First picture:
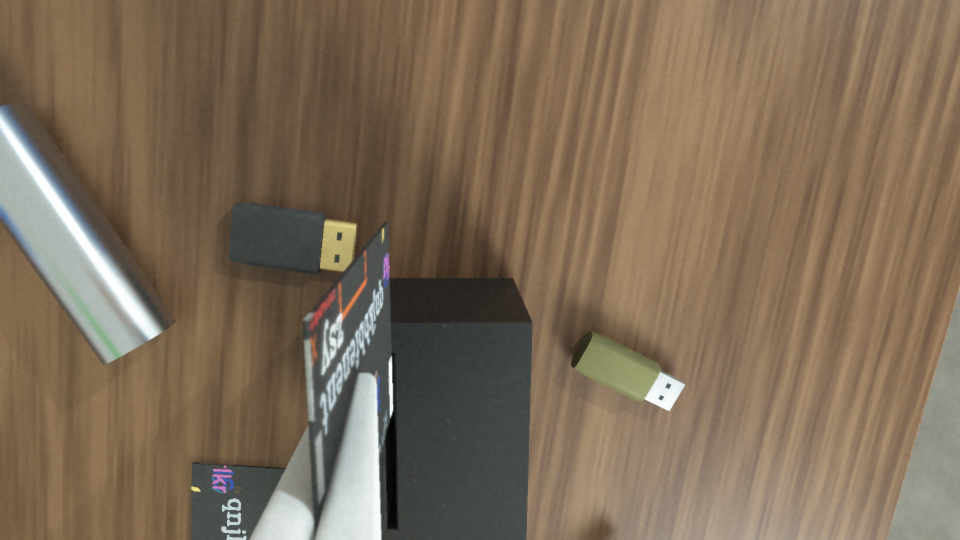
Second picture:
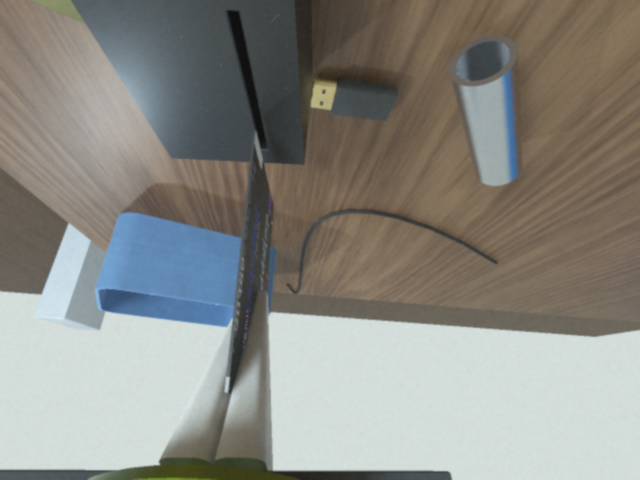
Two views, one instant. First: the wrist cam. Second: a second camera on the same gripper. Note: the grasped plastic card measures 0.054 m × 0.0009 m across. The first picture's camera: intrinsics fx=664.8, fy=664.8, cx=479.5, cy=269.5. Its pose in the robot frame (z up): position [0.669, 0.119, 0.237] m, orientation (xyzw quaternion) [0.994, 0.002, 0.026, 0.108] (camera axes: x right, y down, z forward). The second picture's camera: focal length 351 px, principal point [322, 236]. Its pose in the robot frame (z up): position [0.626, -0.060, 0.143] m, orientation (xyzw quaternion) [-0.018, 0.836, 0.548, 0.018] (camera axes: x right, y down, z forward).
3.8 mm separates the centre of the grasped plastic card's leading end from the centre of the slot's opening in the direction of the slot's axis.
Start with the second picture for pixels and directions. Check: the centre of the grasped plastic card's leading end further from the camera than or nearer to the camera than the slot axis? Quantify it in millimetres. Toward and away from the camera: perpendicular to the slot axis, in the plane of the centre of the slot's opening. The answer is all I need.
38.5 mm further
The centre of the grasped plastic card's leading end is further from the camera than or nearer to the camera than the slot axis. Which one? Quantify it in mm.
38.5 mm further
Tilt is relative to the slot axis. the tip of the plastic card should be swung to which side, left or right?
right
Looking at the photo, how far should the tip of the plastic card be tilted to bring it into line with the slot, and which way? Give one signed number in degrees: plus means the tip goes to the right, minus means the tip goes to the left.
2°
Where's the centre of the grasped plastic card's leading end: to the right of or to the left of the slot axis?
right
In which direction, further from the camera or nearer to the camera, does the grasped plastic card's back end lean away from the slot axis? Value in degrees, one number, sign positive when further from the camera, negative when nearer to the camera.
-2
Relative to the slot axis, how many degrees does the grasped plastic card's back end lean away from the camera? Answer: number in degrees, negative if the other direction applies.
-2
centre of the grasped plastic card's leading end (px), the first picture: [389, 318]
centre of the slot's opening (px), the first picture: [390, 444]
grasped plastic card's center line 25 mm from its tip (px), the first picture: [375, 350]
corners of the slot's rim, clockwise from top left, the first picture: [383, 353], [393, 353], [397, 529], [386, 530]
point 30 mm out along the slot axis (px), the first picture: [380, 500]
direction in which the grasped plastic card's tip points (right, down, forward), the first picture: [0.00, -0.23, 0.97]
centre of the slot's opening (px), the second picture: [251, 96]
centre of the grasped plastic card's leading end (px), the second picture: [265, 173]
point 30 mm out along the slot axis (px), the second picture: [238, 173]
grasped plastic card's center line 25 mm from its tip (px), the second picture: [260, 226]
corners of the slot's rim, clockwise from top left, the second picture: [226, 11], [238, 12], [267, 149], [260, 149]
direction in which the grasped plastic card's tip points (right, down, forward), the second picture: [0.00, -0.91, 0.42]
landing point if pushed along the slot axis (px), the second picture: [266, 166]
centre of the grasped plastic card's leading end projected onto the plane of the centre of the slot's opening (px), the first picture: [390, 314]
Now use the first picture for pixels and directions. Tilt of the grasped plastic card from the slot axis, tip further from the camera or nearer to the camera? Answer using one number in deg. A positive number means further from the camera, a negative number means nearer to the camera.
-2
